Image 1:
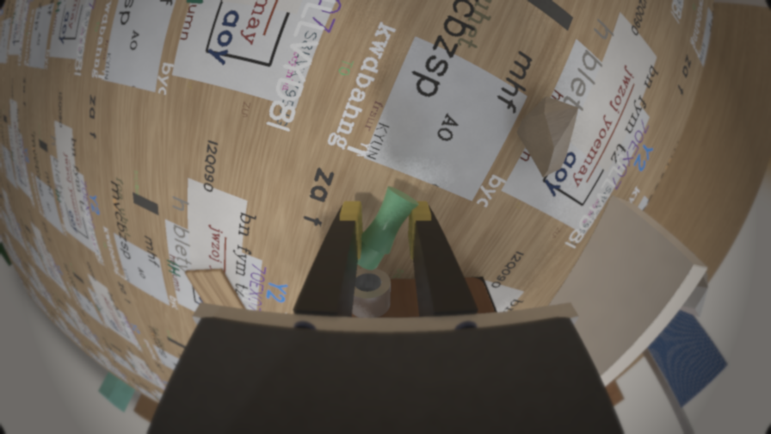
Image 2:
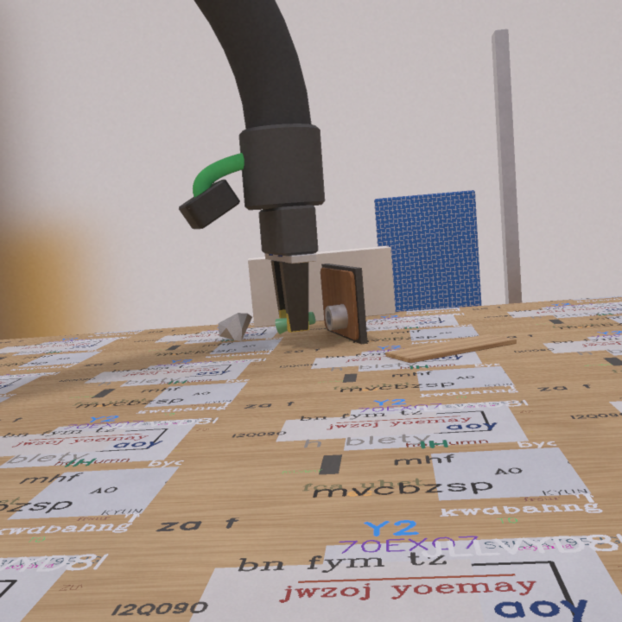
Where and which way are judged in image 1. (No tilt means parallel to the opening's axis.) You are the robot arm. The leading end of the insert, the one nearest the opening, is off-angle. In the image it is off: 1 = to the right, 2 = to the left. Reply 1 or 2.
2
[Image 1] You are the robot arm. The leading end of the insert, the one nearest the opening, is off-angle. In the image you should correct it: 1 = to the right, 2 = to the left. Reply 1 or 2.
1
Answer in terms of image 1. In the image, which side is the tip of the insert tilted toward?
Left
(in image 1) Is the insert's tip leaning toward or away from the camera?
It's leaning toward the camera.
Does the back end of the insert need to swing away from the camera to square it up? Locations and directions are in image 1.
No
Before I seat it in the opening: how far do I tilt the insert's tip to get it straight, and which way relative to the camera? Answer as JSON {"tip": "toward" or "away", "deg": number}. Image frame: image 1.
{"tip": "away", "deg": 10}
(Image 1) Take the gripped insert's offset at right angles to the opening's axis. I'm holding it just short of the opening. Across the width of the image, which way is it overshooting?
To the left.
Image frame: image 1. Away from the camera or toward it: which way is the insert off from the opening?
toward
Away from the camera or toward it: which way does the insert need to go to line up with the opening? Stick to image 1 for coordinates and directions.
away
